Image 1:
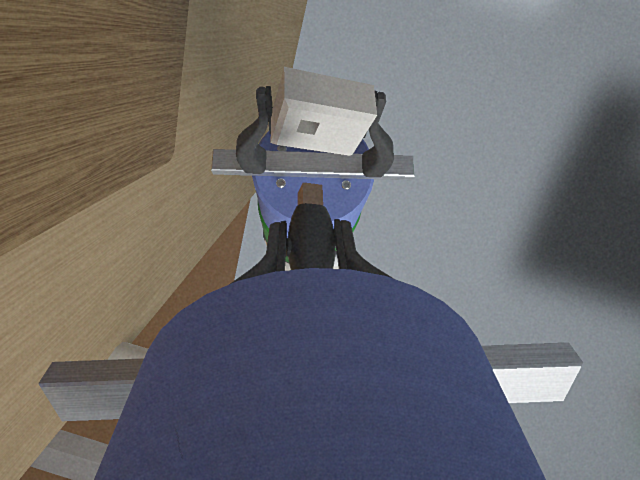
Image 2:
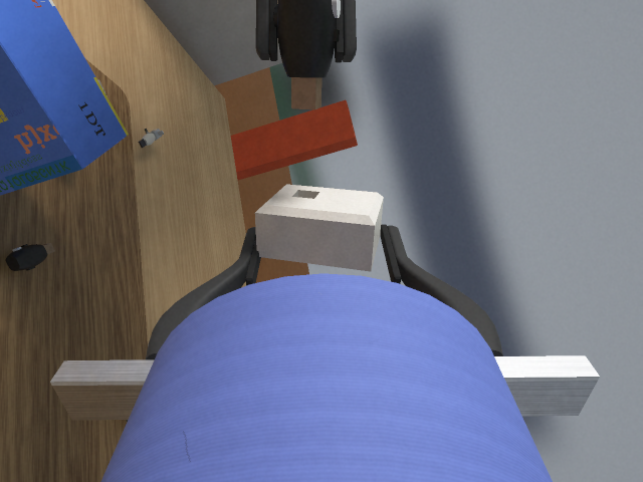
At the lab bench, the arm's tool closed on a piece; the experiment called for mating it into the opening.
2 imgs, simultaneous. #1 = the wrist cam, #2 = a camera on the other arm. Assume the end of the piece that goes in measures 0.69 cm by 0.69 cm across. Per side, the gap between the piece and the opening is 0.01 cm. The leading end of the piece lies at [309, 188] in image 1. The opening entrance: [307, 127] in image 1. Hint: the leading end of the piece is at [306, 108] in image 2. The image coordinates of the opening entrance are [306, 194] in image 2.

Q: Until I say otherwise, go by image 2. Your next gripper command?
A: It's lined up and straight, so slide it straight in.
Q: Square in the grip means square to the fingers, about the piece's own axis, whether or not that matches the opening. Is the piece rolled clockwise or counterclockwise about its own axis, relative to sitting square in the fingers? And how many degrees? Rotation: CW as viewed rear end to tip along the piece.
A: 16° clockwise
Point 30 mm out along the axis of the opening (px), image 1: [310, 200]
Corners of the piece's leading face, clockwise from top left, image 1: [302, 181], [322, 184], [316, 194], [297, 192]
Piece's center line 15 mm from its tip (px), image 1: [310, 228]
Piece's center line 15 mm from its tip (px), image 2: [306, 49]
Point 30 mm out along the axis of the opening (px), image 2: [306, 90]
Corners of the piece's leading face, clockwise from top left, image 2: [291, 108], [298, 106], [321, 107], [315, 110]
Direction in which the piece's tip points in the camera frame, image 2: [-0.02, 0.91, 0.41]
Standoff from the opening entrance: 25.4 mm
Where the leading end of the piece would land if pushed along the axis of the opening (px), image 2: [306, 194]
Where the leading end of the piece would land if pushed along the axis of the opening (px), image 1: [307, 127]
